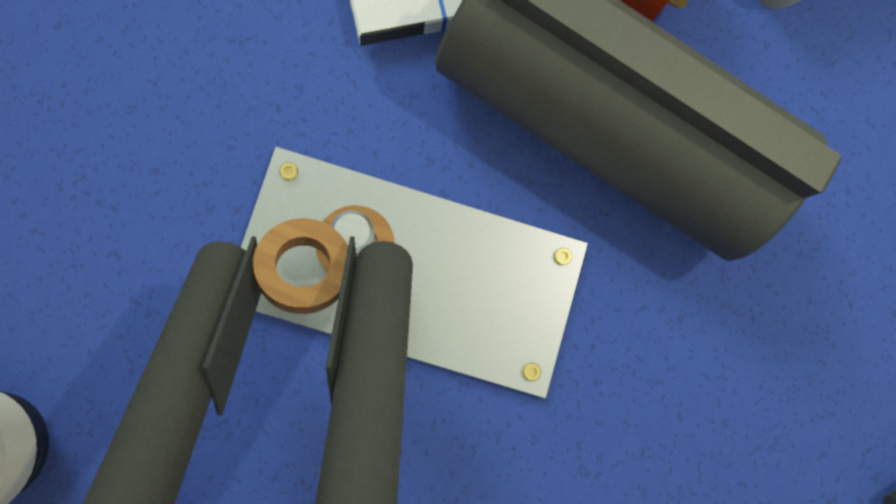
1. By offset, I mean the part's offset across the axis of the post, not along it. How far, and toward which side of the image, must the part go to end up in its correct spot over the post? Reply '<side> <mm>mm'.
right 10.0mm
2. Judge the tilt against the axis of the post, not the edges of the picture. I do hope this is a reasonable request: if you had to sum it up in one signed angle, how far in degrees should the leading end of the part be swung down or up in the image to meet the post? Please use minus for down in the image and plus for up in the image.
+15°
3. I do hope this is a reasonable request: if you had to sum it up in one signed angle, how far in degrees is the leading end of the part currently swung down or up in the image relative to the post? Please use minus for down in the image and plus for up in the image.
-15°
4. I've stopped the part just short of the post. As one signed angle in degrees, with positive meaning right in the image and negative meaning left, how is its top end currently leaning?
4°
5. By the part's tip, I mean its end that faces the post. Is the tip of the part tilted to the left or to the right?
The tip is tilted to the left.
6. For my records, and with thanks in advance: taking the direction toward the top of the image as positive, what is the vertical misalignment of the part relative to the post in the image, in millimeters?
-9.6 mm
